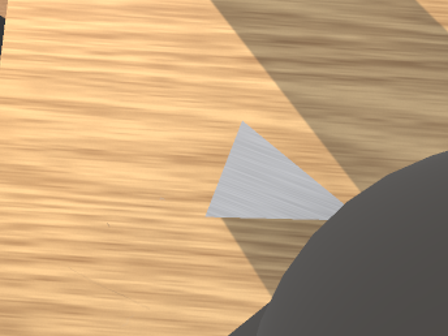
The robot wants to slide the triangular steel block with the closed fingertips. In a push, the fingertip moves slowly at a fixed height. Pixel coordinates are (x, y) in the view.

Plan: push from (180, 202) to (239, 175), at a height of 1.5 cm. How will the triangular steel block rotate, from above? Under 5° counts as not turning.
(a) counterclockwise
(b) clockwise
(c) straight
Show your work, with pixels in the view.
In the view, it goes mostly right.
The center of mass is at (272, 186).
The push's line passes above the center of mass.
Pushing right, above the center of mass, turns it clockwise.
Answer: b
